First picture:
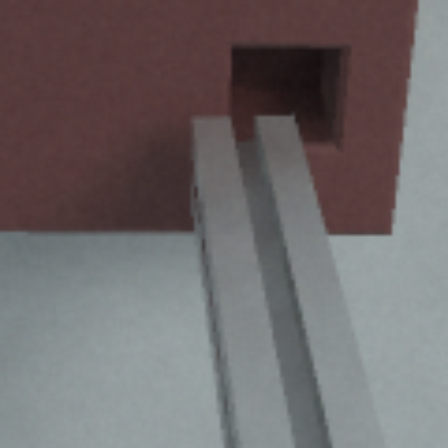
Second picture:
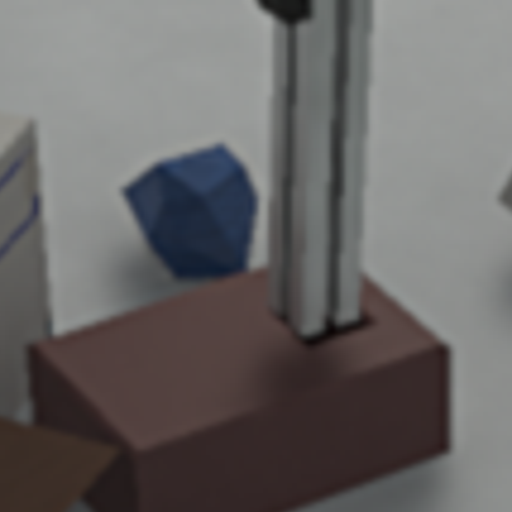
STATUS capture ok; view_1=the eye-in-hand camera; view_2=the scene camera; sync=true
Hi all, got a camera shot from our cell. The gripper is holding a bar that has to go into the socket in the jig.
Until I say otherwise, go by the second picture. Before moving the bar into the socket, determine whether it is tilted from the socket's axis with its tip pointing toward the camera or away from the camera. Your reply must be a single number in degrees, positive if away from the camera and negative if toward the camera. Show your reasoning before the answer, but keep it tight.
If it were straight, the bar would be seen about 57° from end-on
It's seen about 58° from end-on
Its tail end leans 58 - 57 = 1° away from the camera, so its tip points toward the camera
Answer: -1
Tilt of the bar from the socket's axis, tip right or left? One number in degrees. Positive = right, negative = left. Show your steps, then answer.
Tip at (312,311)
50 mm back along its center line: (319,111)
If it were straight, that would be at (309,114)
The difference has a component of 10.0 px right
At about 4.67 px/mm, that's 10.0 / 4.67 = 2.1 mm
Its tail end leans asin(2.1 / 50) = 2° that way, so its tip points left
Answer: -2
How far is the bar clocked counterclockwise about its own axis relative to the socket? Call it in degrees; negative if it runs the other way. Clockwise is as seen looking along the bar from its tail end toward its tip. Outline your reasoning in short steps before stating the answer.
Across its tip, its midline runs from (284,320) to (340,302)
Matched to the socket, that would run from (283,320) to (340,303)
So it's rolled about 1° counterclockwise
Answer: 1
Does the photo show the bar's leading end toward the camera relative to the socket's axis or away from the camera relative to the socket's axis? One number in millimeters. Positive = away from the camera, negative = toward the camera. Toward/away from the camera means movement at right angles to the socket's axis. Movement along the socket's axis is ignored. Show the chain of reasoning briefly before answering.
The second picture: tip at (312,311), socket at (322,316)
The first picture: tip at (241,160), socket at (284,99)
Let g be the gap along the axis, d the offset away from the second picture's camera, and s the offset to the right in the second picture
s ≈ -2.2 mm
In the second picture it looks 1.0 mm out along the axis: 0.84 g + 0.55 d = 1.0
In the first picture it looks 7.9 mm out along the axis: 0.47 g - 0.65 d + 0.6 s = 7.9
Solving: g = 7.1 mm, d = -9.0 mm
Answer: -9.0
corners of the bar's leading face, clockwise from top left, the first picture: (192,117), (293,114), (289,201), (191,204)
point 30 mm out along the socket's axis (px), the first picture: (302,204)
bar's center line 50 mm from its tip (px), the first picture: (284,372)
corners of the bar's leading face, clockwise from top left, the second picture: (266,305), (322,287), (358,318), (302,336)
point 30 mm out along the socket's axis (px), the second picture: (320,202)
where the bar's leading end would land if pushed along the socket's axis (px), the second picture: (312,338)
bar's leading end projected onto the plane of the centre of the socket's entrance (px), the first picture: (239,136)
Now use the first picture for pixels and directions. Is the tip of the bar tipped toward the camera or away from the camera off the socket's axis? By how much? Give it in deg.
toward, 1°
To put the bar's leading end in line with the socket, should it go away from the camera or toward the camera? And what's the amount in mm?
toward, 5.4 mm
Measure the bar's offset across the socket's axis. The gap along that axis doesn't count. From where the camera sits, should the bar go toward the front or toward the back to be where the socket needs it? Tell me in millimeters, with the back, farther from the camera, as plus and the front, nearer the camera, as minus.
-5.4 mm
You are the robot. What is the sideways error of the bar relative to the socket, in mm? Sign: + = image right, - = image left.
-7.6 mm
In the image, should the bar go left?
No
